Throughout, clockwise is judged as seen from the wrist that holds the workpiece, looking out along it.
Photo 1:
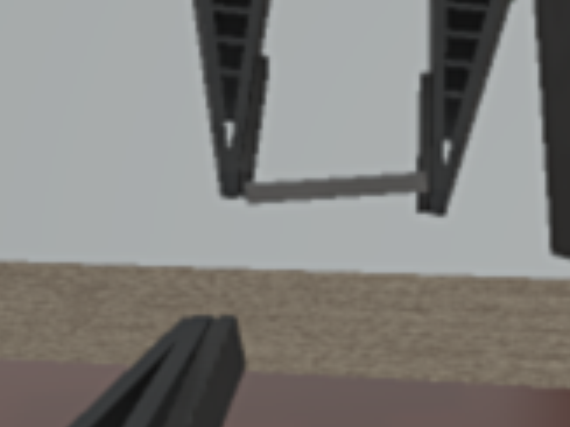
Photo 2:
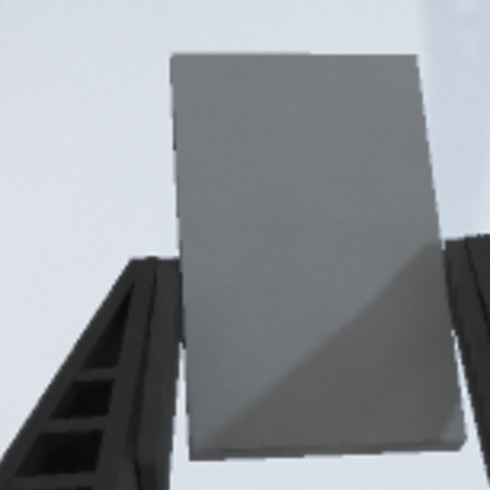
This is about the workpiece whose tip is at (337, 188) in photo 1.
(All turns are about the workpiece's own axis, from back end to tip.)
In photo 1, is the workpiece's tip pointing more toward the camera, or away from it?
toward
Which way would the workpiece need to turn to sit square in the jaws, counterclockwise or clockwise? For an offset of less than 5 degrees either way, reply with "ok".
counterclockwise
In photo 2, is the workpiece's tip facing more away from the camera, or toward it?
away
